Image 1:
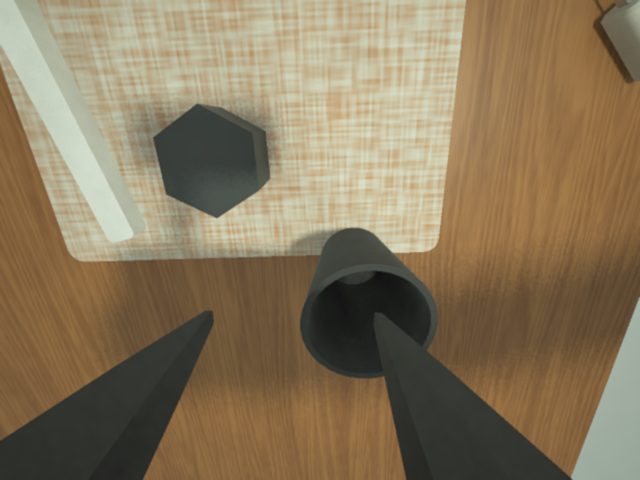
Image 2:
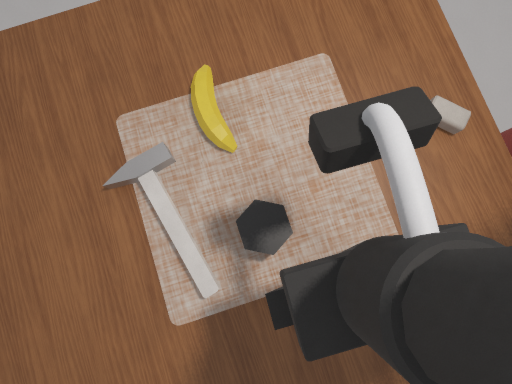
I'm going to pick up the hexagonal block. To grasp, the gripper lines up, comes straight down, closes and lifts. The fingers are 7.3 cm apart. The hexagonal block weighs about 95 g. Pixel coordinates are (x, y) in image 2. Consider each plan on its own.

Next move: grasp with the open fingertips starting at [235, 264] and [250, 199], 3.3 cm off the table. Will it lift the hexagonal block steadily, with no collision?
No.

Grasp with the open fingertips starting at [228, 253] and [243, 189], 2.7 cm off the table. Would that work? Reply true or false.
false

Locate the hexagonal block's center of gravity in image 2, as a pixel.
[263, 227]

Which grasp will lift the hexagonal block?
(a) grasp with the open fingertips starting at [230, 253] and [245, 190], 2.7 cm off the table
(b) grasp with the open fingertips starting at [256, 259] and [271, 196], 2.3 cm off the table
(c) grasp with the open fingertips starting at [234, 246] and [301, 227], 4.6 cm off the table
(b)

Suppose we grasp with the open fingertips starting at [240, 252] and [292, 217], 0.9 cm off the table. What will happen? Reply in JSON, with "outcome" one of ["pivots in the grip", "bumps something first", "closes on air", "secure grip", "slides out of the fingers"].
{"outcome": "secure grip"}

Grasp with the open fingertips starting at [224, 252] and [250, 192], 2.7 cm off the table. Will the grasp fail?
Yes.

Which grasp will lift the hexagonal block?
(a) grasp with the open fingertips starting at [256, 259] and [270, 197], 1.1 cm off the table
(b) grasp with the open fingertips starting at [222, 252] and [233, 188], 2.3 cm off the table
(a)

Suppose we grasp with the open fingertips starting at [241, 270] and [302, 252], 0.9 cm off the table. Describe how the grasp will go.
A finger hits the cup on the way in.
